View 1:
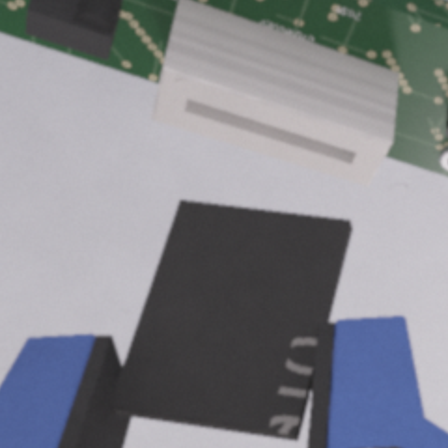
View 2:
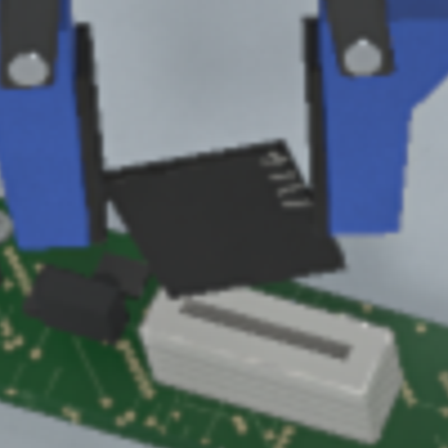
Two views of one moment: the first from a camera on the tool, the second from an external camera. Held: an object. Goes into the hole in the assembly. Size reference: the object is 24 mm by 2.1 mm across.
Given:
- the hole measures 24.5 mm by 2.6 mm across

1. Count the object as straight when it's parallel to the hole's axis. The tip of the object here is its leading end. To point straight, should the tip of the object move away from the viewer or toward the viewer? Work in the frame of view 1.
away
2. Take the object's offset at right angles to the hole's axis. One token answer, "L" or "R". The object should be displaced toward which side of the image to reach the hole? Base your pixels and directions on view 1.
L
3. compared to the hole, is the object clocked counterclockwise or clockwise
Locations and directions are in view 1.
counterclockwise
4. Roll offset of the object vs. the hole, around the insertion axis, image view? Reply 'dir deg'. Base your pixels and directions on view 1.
ccw 25
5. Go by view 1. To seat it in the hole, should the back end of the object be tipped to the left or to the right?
right
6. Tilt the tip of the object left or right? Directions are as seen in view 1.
Left
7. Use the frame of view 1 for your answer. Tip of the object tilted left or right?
Right
